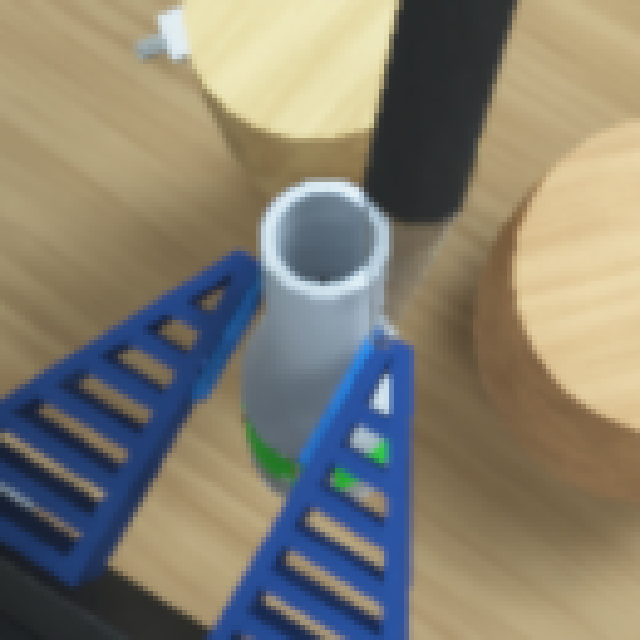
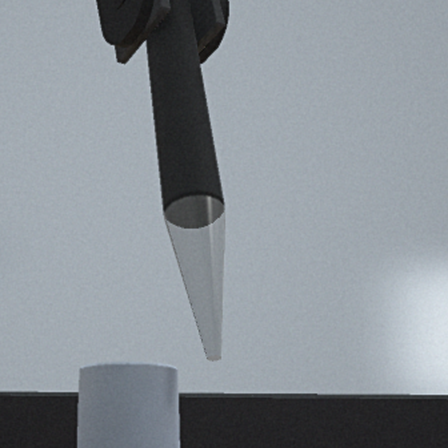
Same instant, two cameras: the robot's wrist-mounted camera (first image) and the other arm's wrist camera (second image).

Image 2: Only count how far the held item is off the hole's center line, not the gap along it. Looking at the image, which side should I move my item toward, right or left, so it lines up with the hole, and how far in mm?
Left, 13 mm
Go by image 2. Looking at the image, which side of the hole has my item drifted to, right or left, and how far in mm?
Right, 13 mm
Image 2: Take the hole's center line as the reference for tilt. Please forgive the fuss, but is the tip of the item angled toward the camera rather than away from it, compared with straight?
Yes
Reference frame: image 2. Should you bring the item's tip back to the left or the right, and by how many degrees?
The left, 4°
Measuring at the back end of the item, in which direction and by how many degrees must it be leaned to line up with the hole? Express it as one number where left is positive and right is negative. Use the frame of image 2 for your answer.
-4°
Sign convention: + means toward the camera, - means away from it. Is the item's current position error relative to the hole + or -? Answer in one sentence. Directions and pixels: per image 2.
The error is +.
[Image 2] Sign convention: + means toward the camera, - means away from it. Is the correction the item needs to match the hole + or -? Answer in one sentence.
The correction is -.
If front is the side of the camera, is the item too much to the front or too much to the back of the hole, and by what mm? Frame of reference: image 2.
Too much to the front, 8 mm.
